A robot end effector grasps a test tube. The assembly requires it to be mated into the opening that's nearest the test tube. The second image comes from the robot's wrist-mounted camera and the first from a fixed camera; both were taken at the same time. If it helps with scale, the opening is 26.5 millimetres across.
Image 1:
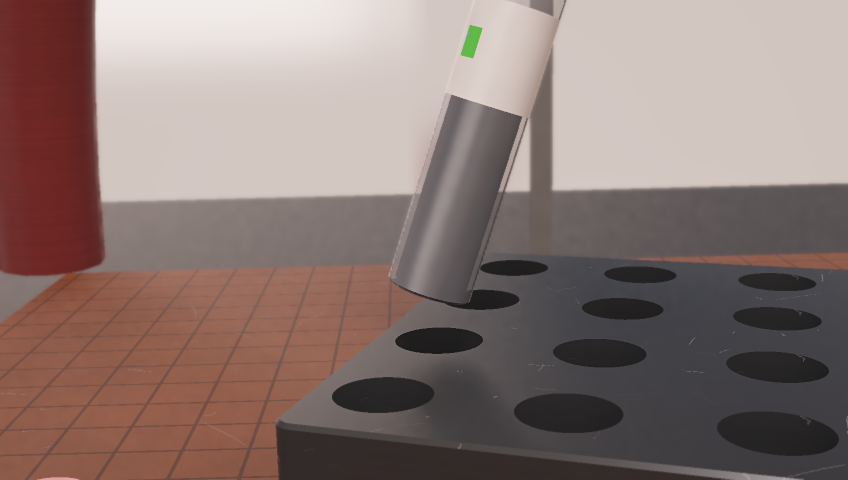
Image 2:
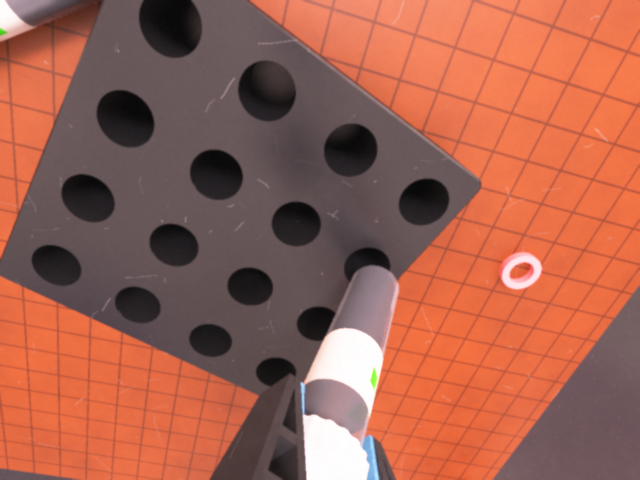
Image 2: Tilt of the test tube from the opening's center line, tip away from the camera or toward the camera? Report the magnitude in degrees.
away, 8 degrees
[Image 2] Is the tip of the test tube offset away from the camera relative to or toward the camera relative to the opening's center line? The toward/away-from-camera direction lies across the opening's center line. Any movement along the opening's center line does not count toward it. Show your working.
Image 2: tip at (374, 285), opening at (367, 268)
Image 1: tip at (428, 291), opening at (439, 340)
Let g be the gap along the axis, d the offset away from image 2's camera, and s the offset to the right in image 2
s ≈ 1.6 mm
In image 2 it looks 10.3 mm out along the axis: 0.53 g + 0.85 d - 0.01 s = 10.3
In image 1 it looks 14.6 mm out along the axis: 0.95 g + 0.25 d - 0.16 s = 14.6
Solving: g = 14.9 mm, d = 2.9 mm
=> away
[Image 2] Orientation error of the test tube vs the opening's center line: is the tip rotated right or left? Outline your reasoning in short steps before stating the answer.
Tip at (374, 285)
50 mm back along its center line: (355, 343)
If it were straight, that would be at (392, 350)
The difference has a component of 34.2 px left
At about 2.34 px/mm, that's 34.2 / 2.34 = 14.6 mm
Its rear end leans asin(14.6 / 50) = 17° that way, so its tip points right
=> right
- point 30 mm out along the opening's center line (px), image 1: (437, 242)
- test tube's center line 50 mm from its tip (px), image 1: (478, 130)
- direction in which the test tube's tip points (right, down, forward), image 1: [-0.29, 0.94, 0.16]
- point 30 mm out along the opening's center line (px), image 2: (375, 298)
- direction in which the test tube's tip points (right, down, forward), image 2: [0.30, -0.40, 0.87]
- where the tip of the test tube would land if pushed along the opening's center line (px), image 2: (370, 271)
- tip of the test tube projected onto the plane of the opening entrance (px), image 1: (429, 338)
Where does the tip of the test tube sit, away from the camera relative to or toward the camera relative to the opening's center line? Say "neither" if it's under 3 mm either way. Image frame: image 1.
neither
